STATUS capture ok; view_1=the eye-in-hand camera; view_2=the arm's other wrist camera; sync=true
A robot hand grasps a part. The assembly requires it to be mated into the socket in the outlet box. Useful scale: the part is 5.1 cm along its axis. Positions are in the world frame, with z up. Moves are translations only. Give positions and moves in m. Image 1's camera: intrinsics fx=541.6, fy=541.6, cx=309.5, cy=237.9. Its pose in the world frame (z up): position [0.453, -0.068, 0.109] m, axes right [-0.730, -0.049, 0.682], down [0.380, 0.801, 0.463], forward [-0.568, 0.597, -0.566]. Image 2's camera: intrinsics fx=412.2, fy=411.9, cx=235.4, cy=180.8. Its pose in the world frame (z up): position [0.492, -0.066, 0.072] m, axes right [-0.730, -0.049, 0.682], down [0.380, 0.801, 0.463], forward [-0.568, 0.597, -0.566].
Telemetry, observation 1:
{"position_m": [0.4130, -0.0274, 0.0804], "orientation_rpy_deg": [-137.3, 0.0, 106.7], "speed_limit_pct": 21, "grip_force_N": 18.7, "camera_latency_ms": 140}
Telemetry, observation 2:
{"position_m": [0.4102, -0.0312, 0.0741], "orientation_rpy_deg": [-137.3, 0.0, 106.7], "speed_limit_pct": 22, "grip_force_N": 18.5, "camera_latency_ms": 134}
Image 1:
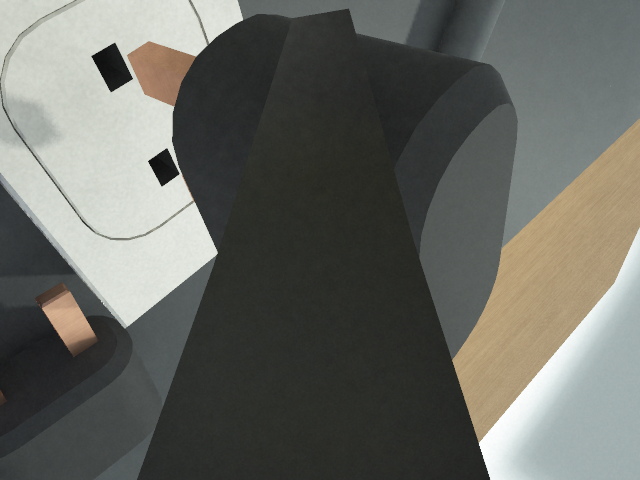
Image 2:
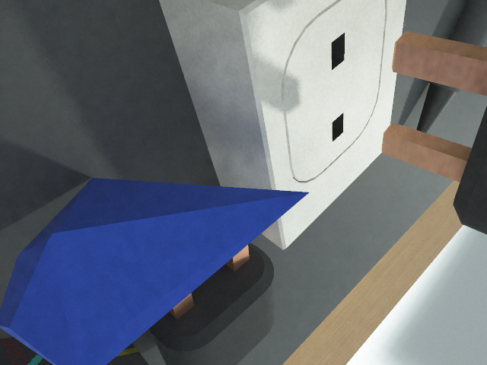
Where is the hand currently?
[0.4102, -0.0312, 0.0741]
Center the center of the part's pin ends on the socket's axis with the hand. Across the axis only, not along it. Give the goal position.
[0.4087, -0.0271, 0.0741]
